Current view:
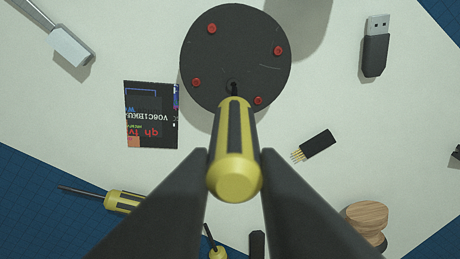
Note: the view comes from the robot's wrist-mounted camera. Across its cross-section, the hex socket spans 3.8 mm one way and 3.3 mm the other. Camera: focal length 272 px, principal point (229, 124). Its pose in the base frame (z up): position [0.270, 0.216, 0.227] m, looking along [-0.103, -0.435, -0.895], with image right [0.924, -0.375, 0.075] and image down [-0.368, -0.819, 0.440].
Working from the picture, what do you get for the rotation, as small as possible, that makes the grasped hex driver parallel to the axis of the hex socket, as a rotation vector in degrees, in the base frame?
[4, 4, 0]
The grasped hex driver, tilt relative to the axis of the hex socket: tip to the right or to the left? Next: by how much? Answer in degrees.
4.7 degrees right
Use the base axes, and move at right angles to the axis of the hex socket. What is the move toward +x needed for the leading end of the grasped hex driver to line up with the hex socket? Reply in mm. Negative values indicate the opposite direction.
-0.1
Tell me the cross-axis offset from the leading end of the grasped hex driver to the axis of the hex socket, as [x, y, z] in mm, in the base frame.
[-0.1, 0.0, 0.0]
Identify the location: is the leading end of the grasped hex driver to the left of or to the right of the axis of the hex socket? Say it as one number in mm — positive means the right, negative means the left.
0.1
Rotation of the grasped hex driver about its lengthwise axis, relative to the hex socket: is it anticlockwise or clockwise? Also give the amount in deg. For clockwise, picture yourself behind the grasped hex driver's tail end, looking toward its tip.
Can't tell exactly from this view: somewhere between 8.0 degrees clockwise and 35.0 degrees anticlockwise. A closer look or another angle would help.
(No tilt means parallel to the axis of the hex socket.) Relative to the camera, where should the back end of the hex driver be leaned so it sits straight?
Away from the camera
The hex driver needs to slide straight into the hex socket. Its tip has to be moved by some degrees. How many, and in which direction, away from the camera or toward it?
3.2 degrees, toward the camera.
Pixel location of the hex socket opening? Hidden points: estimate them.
(233, 85)
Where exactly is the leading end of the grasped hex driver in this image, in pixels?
(234, 88)
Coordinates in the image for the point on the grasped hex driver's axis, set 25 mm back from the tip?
(234, 103)
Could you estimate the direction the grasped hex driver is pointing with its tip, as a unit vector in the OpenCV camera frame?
[0.02, -0.41, 0.91]
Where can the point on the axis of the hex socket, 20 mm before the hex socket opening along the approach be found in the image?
(236, 96)
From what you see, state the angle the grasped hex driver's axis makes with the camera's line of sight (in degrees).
16.8
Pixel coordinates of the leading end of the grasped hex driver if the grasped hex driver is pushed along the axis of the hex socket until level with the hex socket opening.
(233, 85)
